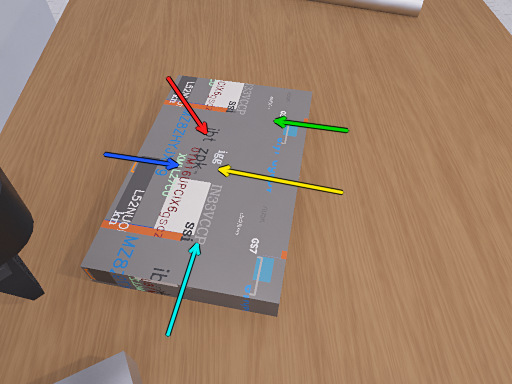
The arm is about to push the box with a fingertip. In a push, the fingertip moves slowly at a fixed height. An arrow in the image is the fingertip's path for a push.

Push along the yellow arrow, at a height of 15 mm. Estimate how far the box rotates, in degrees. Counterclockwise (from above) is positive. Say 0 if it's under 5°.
0
